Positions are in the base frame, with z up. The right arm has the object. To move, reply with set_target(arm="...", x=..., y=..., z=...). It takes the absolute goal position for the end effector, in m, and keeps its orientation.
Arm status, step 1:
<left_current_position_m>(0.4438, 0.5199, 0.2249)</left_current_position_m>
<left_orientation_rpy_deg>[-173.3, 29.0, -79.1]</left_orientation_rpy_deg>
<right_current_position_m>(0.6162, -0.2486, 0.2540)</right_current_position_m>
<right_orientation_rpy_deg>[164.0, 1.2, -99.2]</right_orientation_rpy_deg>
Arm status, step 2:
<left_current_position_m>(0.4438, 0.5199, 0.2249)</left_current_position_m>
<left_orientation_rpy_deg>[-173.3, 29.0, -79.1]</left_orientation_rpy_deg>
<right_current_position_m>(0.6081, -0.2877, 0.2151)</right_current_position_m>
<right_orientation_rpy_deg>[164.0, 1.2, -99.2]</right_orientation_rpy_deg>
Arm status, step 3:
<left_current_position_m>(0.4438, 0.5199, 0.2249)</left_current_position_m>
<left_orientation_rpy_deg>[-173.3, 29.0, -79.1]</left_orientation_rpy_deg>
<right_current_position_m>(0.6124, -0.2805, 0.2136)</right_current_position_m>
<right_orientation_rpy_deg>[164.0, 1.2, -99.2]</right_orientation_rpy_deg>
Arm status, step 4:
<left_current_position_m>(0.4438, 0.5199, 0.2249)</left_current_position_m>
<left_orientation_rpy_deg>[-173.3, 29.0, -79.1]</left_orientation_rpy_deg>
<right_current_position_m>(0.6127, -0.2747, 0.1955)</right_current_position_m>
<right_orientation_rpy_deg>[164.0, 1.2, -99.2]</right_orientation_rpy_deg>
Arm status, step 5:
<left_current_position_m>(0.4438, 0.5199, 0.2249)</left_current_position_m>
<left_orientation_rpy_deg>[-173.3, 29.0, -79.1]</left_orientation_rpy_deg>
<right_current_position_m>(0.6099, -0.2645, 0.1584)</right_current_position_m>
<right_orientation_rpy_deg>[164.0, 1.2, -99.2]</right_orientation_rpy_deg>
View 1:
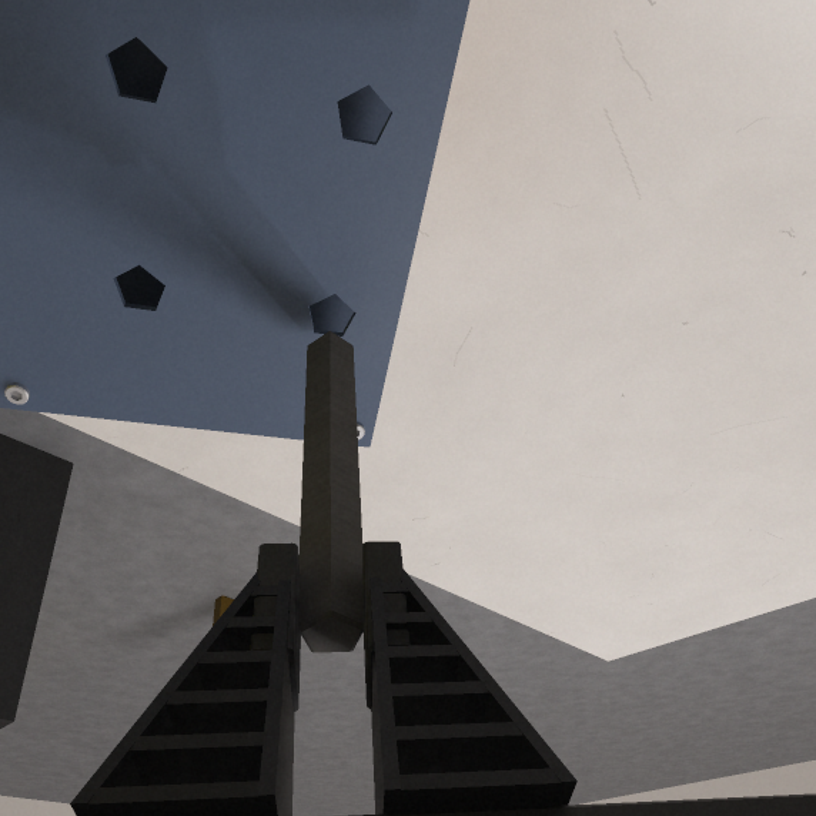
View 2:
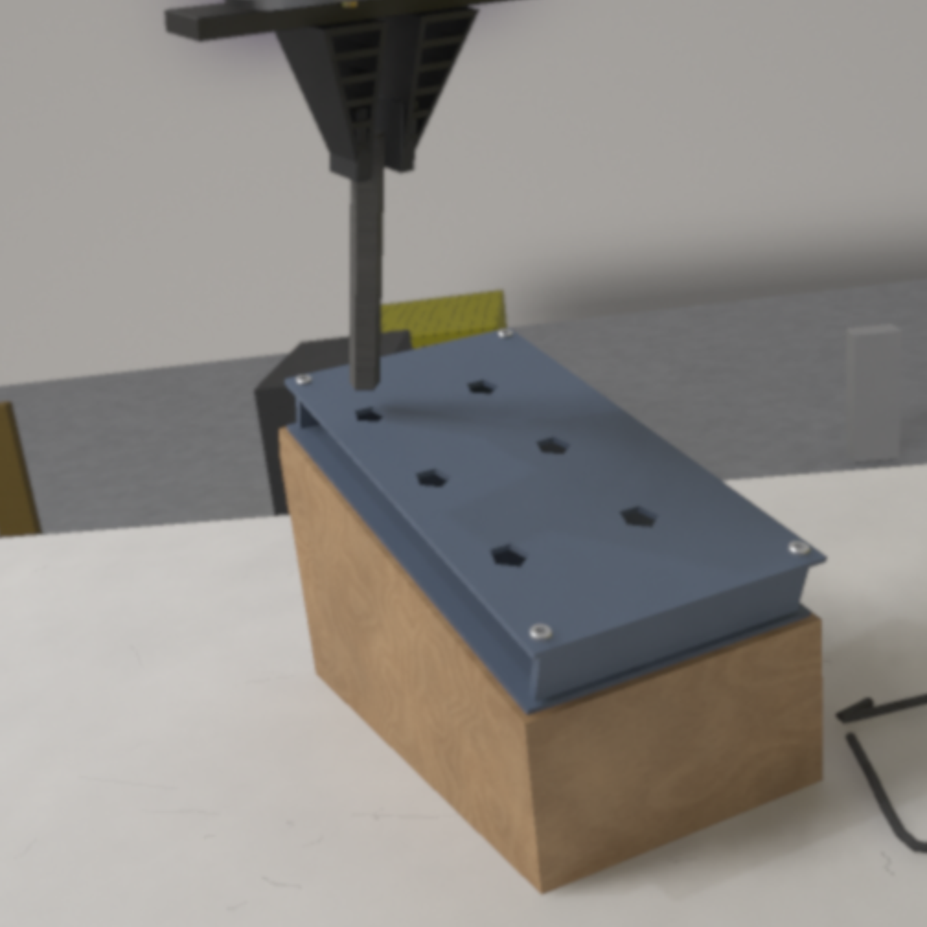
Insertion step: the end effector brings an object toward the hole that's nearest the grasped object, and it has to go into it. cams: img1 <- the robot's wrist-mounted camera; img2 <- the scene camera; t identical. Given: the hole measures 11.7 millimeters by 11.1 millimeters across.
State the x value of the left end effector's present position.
0.4438
